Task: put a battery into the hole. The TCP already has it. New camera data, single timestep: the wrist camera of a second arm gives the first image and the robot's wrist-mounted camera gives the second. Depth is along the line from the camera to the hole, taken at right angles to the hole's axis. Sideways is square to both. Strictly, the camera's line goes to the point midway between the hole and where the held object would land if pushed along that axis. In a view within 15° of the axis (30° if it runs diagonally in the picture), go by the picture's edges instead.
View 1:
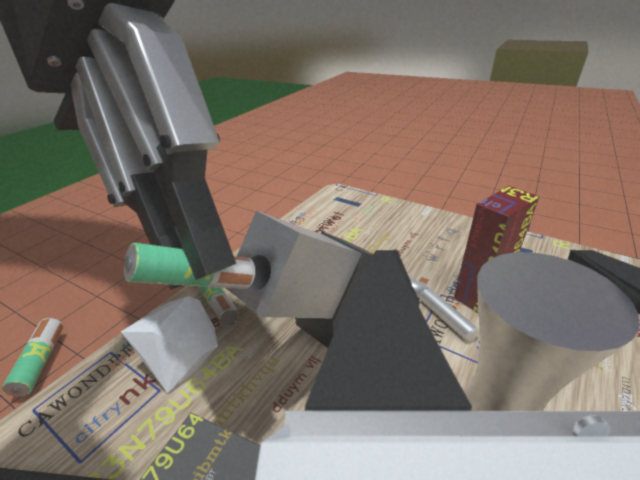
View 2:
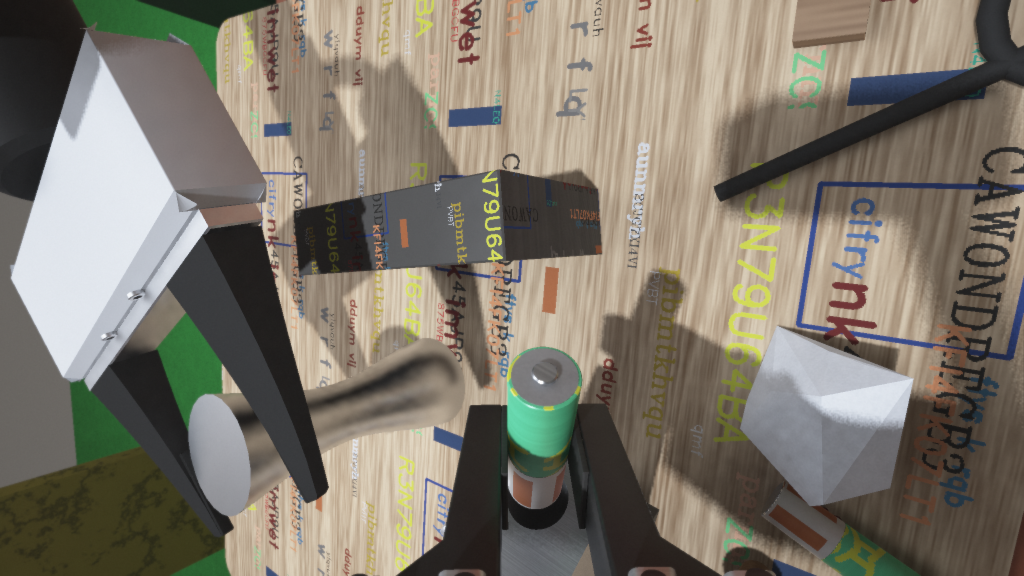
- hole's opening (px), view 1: [257, 272]
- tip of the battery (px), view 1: [246, 273]
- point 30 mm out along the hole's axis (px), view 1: [206, 263]
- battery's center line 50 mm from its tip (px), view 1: [130, 262]
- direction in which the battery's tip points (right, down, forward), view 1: [0.71, 0.13, 0.69]
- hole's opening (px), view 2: [537, 496]
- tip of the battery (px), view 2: [534, 481]
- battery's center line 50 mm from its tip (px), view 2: [544, 375]
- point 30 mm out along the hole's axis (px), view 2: [516, 446]
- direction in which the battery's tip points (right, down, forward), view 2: [0.00, 0.69, 0.73]
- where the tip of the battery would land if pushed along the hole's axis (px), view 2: [538, 491]
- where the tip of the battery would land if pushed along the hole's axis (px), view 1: [256, 275]

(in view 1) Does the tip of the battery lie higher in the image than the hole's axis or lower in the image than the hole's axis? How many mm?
lower, 1.4 mm

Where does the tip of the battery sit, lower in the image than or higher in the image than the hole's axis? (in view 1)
lower

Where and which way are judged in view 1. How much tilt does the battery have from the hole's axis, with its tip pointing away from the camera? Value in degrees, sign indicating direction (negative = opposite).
-11

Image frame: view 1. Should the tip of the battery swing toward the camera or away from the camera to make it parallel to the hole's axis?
away

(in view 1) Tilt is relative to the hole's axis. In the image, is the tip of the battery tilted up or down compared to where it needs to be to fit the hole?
up
